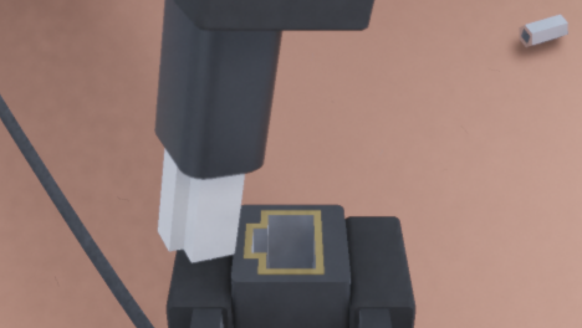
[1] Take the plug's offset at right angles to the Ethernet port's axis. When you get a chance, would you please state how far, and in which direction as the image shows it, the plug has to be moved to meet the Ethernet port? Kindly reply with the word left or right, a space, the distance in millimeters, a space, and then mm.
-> right 13.8 mm
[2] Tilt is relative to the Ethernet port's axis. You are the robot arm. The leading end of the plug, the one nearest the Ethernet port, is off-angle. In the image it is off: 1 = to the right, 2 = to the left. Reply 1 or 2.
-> 2
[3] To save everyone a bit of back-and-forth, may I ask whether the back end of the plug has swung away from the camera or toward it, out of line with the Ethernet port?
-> Away
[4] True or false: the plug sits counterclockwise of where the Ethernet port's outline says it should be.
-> True.
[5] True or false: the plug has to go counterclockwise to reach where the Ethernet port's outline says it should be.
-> False.
